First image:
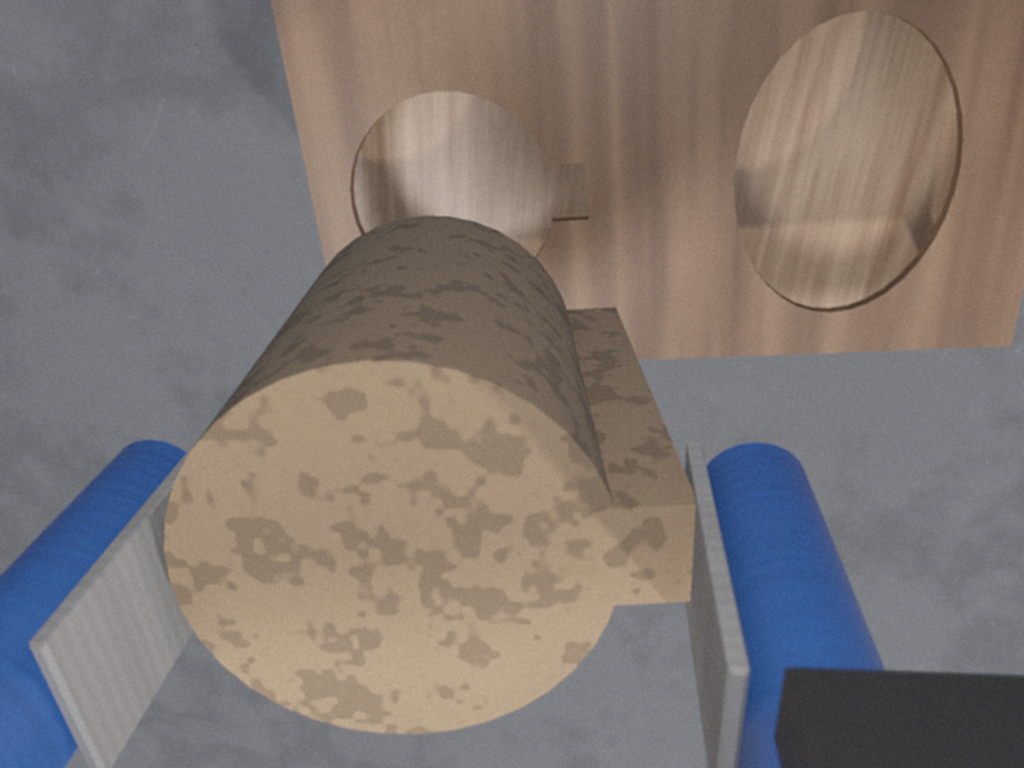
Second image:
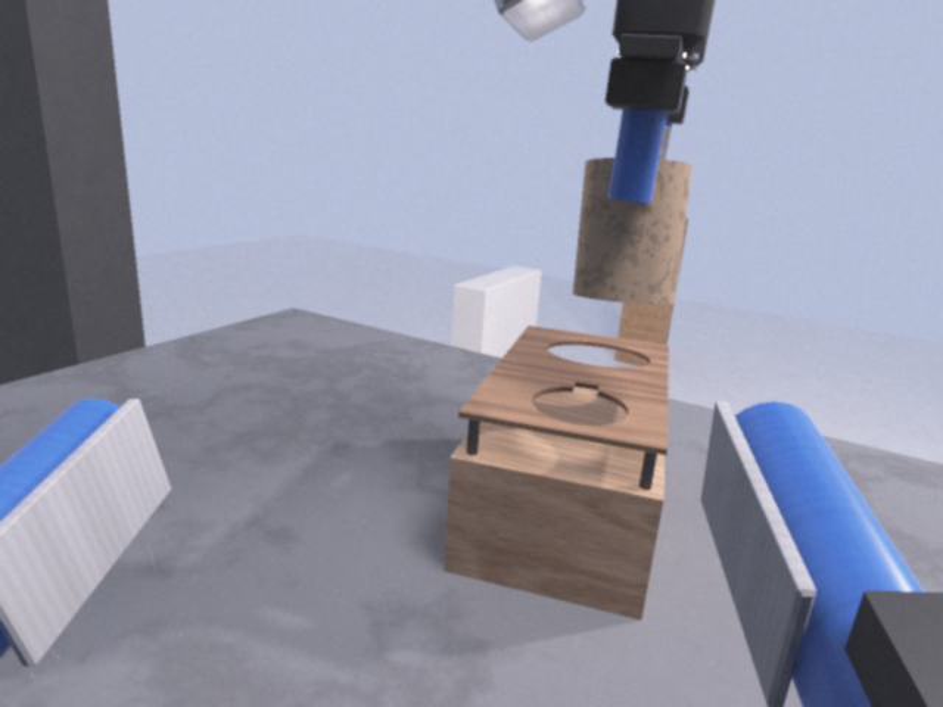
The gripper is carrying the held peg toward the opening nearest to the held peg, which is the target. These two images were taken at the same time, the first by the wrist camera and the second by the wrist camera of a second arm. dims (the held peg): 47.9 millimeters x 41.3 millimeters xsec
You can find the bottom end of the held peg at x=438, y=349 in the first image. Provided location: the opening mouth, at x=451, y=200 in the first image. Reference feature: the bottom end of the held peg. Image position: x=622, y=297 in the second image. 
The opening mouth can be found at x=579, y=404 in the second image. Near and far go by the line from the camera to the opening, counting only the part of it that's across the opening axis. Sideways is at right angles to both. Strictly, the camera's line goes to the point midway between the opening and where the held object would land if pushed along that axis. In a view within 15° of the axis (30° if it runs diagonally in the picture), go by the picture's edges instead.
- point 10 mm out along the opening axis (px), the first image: x=441, y=213
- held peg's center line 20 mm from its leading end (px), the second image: x=628, y=248
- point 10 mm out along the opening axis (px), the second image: x=582, y=383
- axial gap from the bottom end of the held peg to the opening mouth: 48.4 mm
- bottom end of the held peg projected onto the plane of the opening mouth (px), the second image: x=607, y=404
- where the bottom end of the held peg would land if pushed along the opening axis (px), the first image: x=482, y=253
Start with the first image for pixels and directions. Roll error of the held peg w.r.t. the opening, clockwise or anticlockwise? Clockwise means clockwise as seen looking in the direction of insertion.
clockwise
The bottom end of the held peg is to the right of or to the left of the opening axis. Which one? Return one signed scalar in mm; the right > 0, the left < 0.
11.0
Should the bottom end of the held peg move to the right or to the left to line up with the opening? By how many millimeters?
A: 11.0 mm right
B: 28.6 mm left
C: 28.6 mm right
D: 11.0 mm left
D
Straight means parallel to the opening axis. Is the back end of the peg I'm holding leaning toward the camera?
Yes.
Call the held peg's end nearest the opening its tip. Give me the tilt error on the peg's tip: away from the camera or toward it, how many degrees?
Away from the camera, 6°
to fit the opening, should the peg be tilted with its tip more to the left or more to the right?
right
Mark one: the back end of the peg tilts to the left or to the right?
right
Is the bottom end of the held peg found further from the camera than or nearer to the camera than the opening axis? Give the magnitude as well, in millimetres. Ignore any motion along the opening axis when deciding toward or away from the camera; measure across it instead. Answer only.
further, 6.2 mm
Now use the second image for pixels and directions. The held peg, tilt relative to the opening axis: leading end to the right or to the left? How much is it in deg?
right, 2 degrees
